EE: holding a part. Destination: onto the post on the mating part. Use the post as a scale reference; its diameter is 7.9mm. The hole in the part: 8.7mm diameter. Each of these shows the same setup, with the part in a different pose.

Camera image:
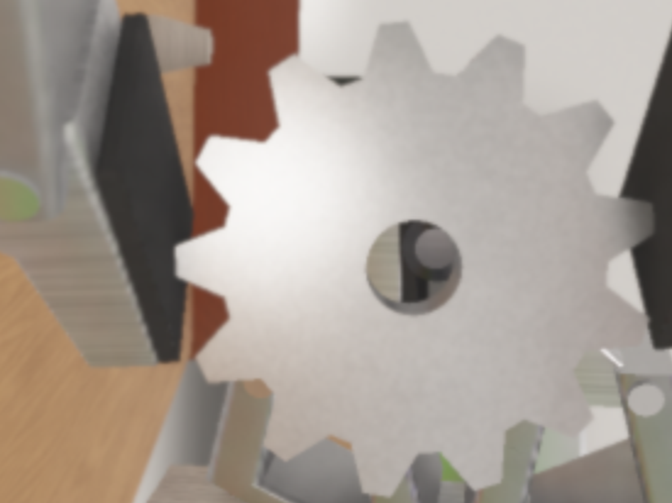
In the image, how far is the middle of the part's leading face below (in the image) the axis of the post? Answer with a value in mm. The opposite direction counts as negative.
0
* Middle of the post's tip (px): (435, 248)

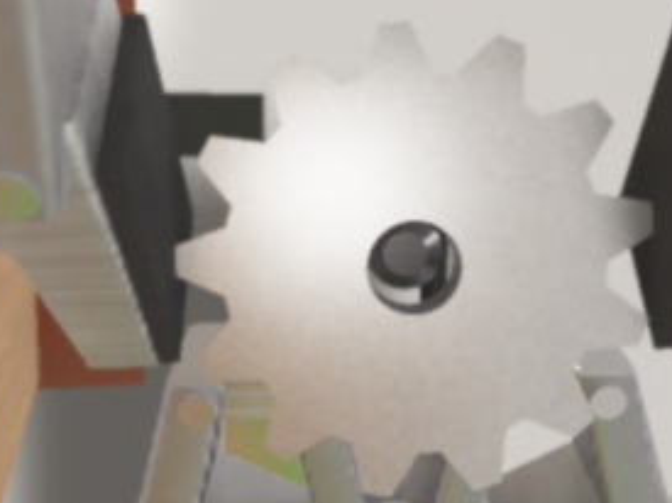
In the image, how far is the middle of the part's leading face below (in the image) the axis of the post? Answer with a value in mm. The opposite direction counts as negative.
0
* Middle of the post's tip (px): (405, 254)

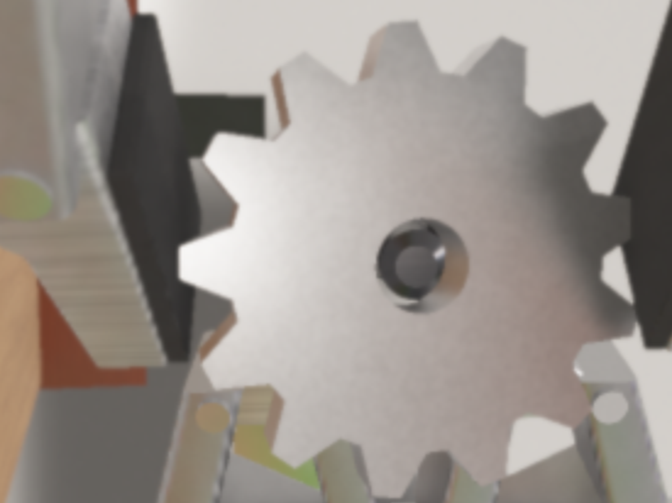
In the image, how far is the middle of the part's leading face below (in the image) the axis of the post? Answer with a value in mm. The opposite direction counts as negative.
-2
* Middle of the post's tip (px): (416, 266)

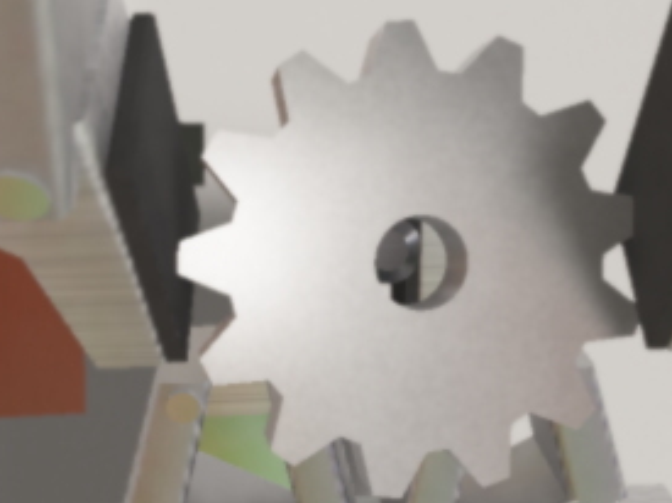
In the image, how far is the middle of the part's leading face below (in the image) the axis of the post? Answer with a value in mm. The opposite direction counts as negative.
0
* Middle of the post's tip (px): (388, 250)

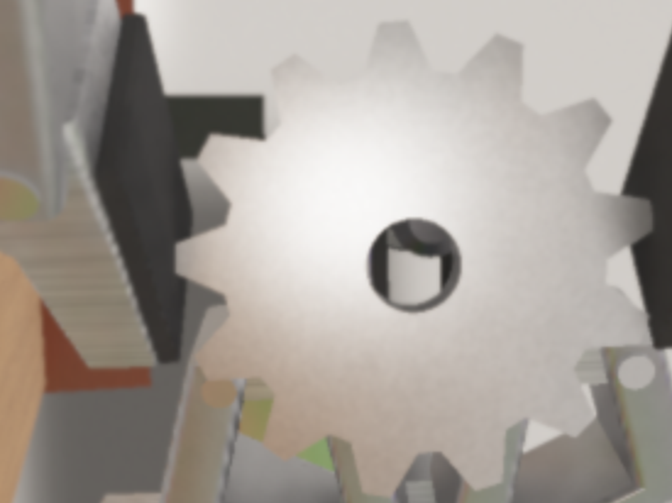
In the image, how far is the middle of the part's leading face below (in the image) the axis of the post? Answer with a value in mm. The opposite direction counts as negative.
4
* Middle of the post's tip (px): (431, 221)

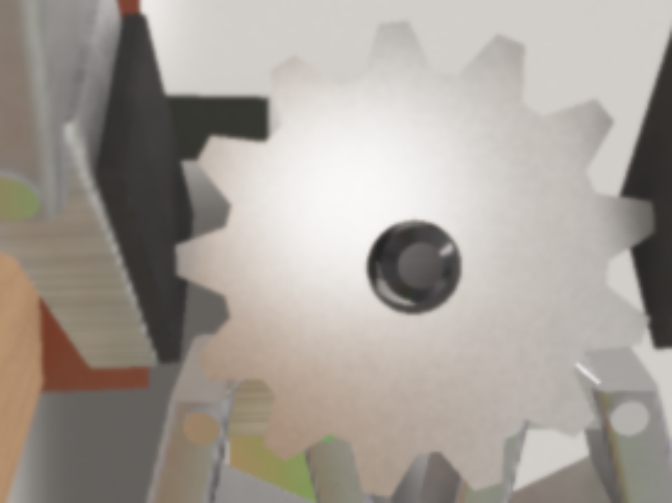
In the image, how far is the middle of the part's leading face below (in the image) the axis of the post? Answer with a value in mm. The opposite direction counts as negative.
-1
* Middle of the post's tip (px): (420, 266)

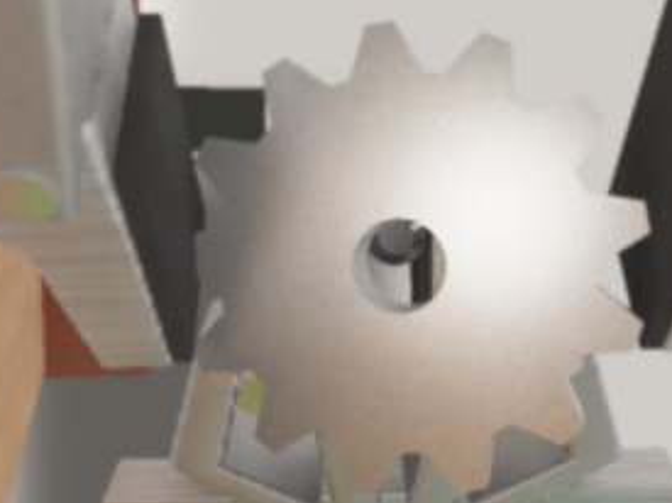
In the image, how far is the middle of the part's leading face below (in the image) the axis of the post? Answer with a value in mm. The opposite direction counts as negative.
0
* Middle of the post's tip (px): (396, 236)
